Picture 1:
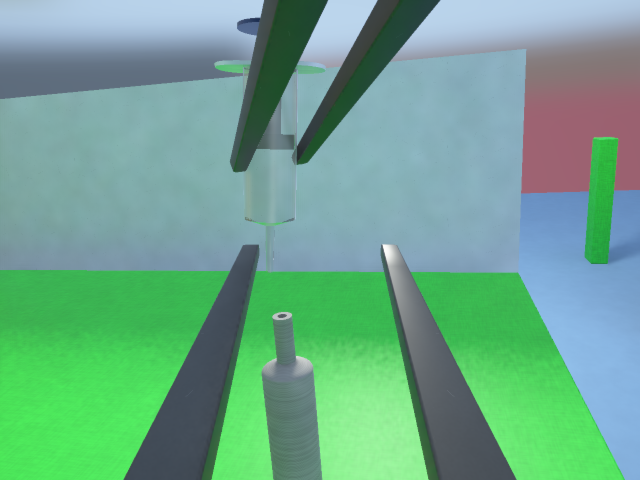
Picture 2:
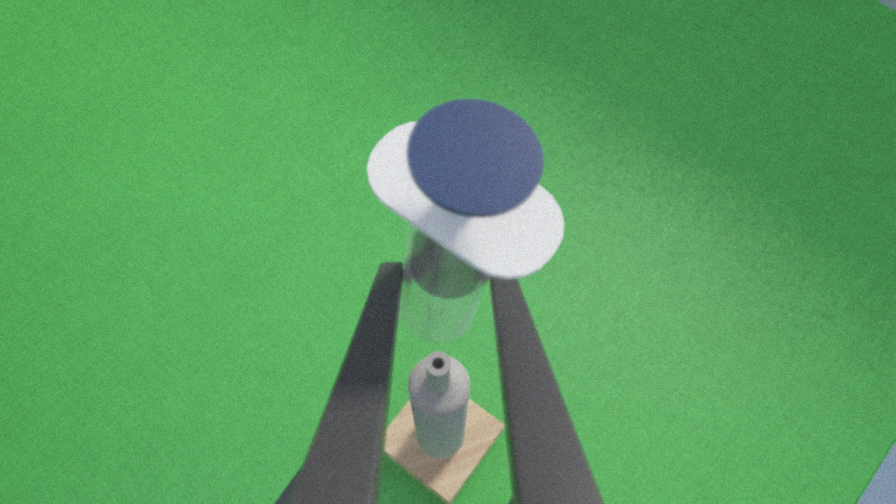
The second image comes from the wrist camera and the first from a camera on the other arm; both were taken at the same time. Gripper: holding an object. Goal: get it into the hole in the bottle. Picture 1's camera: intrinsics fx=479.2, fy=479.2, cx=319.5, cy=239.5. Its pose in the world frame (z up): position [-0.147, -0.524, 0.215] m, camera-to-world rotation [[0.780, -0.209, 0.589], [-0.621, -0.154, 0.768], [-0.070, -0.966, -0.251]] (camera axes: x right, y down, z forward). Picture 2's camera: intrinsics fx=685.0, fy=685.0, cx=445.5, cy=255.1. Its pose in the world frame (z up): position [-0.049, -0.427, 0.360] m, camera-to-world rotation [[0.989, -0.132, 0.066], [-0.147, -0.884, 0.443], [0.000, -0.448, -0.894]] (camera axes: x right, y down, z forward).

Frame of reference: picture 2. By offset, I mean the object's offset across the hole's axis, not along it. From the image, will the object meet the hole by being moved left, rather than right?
No
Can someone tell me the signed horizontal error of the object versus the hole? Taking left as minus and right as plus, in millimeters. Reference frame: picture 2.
-2 mm
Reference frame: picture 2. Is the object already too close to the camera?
No
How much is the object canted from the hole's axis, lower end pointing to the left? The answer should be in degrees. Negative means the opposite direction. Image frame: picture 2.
+6
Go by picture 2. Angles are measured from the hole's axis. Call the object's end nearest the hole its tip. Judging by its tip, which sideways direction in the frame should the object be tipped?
Right
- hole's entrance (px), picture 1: (282, 315)
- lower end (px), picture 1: (269, 271)
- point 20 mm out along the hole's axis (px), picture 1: (278, 273)
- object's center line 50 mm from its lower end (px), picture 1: (270, 156)
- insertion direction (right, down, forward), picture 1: [0.07, 0.97, 0.25]
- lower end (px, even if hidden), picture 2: (429, 334)
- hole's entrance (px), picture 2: (438, 363)
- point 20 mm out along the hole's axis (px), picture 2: (437, 344)
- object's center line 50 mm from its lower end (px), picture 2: (446, 268)
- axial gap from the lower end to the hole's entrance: 21 mm
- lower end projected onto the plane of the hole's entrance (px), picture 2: (431, 354)
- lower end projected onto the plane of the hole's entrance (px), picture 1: (274, 315)
